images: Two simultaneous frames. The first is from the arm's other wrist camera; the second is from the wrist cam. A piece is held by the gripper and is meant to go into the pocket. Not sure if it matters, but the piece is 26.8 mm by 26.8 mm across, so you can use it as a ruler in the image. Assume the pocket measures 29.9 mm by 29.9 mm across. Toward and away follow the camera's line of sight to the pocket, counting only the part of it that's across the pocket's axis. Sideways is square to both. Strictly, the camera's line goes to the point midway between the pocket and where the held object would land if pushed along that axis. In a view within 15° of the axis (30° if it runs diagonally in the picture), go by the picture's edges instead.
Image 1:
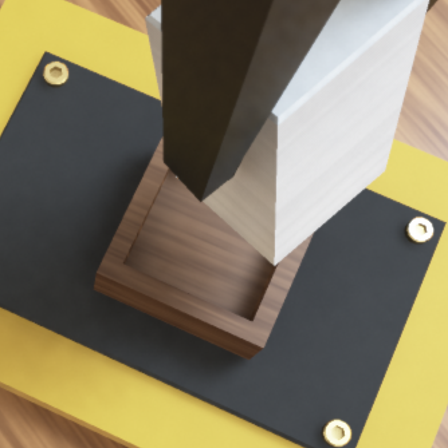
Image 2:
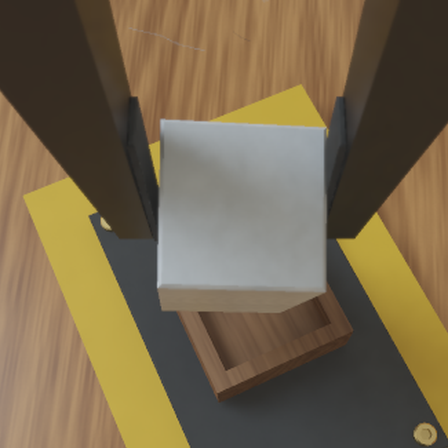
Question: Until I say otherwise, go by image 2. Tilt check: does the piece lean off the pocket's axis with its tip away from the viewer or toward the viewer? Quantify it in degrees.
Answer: 14° away
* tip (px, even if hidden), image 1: [276, 175]
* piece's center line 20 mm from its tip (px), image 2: [229, 236]
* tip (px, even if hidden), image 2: [221, 253]
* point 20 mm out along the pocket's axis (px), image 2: [255, 266]
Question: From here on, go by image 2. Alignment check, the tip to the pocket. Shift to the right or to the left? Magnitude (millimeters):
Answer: 7.8 mm right
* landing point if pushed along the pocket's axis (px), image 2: [224, 288]
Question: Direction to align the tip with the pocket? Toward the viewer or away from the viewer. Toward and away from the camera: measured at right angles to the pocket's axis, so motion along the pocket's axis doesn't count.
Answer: toward
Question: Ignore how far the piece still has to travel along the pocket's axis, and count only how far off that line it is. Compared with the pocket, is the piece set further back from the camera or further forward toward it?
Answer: Further back
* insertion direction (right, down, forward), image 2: [0.00, 0.30, 0.96]
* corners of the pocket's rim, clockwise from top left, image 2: [178, 271], [280, 227], [331, 323], [225, 371]
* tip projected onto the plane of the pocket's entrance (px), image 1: [249, 218]
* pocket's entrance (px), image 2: [253, 296]
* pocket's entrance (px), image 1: [215, 231]
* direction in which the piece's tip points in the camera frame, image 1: [0.24, 0.32, 0.92]
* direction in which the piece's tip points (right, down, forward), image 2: [-0.10, 0.05, 0.99]
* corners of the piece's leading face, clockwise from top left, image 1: [180, 178], [279, 94], [379, 172], [274, 262]
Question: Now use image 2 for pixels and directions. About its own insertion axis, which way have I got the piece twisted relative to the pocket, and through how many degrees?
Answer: Clockwise, through 25 degrees.
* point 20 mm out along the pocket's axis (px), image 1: [235, 195]
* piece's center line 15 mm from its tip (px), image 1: [278, 130]
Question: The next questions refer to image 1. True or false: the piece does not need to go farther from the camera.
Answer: True
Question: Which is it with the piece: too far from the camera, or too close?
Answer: Too far from the camera, 6.6 mm.
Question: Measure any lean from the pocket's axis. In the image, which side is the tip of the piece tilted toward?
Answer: Right
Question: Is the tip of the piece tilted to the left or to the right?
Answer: The tip is tilted to the right.
